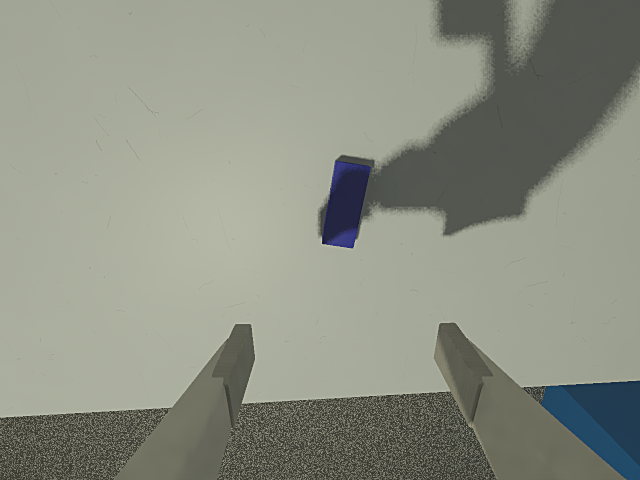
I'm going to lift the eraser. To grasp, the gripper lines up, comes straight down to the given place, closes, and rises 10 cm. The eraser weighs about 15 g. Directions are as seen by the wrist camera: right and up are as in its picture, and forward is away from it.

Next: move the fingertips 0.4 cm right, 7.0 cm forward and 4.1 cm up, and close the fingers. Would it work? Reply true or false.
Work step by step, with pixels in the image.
Open fingertips: [283, 248] and [400, 247]
Their height above the table: 1.9 cm
Way in: clear.
Between the pads: nothing. They close 0.6 cm short of it.
Answer: false

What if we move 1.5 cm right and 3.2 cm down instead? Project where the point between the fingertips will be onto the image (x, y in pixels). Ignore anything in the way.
[376, 411]

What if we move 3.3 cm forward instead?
[339, 320]
